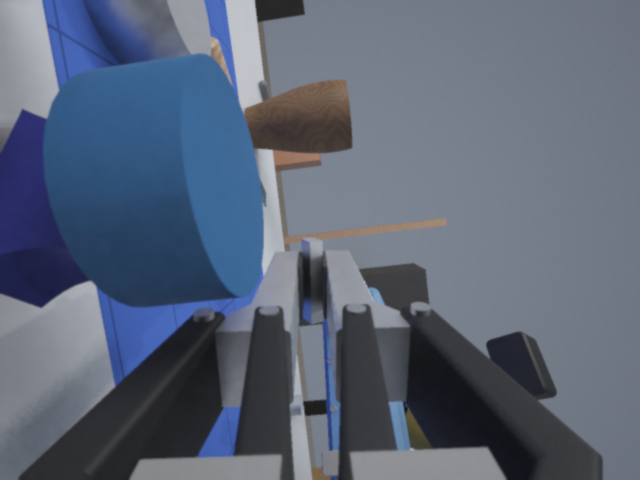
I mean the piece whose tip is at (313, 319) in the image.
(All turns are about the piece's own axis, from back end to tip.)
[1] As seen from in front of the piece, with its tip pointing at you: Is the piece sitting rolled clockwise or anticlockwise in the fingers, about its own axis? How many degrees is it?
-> clockwise, 28°

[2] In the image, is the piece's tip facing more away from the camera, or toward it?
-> away
